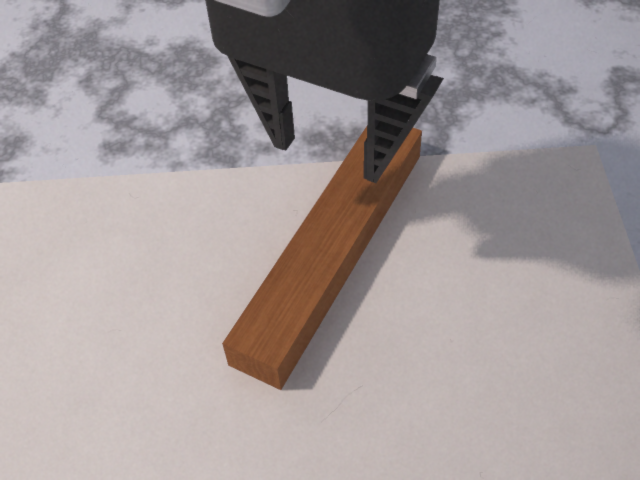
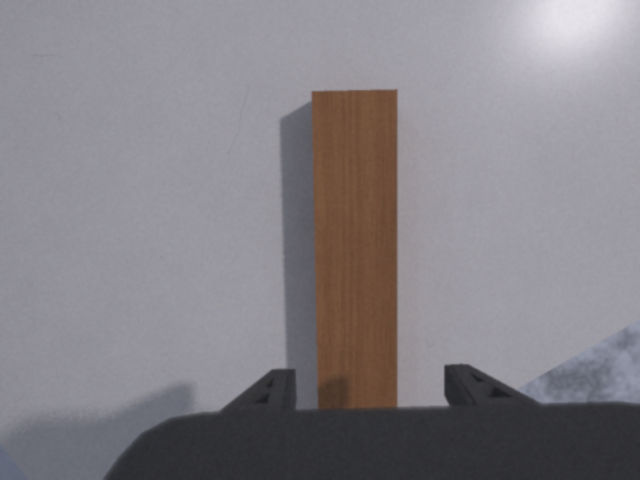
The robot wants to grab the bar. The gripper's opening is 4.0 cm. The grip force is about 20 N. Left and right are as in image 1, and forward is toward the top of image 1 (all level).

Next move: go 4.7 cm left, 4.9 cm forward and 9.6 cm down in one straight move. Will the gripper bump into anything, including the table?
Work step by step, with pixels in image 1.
Path of the gripper's tip: (328, 158) to (254, 206)
Height above the table: 7.4 cm to -2.2 cm
After 6.4 cm, a finger hits the bar at (321, 194).
Answer: Yes
